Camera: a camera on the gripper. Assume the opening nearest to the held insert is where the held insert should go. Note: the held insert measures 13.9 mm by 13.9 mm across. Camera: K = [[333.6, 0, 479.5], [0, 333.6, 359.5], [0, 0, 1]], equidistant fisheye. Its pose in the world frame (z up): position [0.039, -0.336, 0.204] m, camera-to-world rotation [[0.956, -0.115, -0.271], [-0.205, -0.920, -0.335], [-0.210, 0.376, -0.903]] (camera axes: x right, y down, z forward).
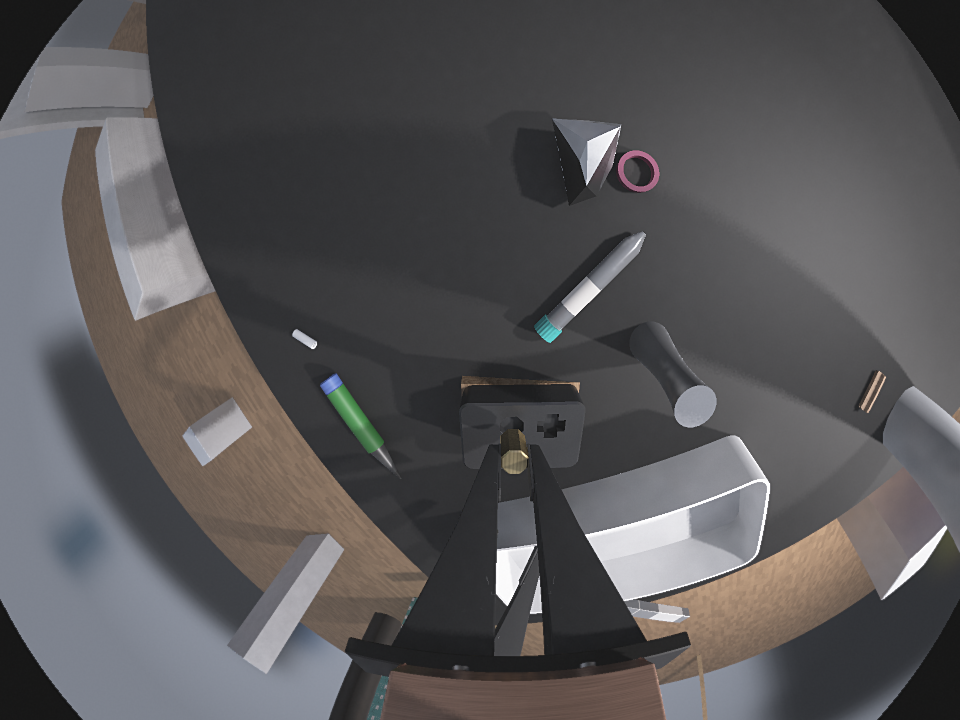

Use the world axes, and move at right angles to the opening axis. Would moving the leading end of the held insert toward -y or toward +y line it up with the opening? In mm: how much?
0.0 mm
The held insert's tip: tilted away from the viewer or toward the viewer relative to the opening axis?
Away
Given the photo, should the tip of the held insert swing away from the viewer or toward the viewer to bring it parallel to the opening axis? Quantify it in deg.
Toward, 10°
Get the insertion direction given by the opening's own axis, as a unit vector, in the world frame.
[-0.16, 0.03, -0.99]
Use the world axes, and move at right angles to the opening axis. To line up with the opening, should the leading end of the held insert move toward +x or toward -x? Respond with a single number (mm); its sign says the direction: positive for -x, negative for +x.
0.0
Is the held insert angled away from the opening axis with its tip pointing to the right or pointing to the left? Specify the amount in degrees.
Left, 1°
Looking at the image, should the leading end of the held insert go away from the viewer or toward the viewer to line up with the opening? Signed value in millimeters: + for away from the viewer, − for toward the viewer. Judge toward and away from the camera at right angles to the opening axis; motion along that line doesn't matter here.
0.0
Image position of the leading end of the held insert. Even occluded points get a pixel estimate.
(512, 439)
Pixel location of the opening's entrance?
(511, 426)
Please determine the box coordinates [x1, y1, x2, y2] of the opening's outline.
[500, 417, 523, 436]
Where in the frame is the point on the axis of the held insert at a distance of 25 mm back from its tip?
(514, 459)
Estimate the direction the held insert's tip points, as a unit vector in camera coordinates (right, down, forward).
[0.05, -0.21, 0.98]
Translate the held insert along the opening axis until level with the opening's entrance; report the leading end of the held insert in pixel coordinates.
(511, 426)
